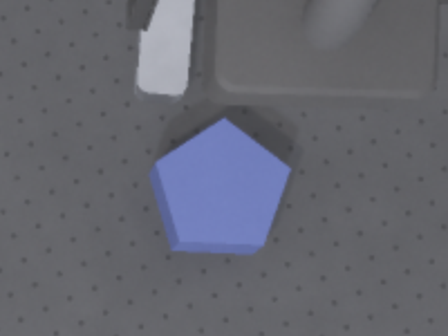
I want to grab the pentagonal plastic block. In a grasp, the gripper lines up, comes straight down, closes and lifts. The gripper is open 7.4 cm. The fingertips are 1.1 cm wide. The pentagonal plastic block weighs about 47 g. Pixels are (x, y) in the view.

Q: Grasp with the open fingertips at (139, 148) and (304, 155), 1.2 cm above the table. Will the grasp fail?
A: Yes.
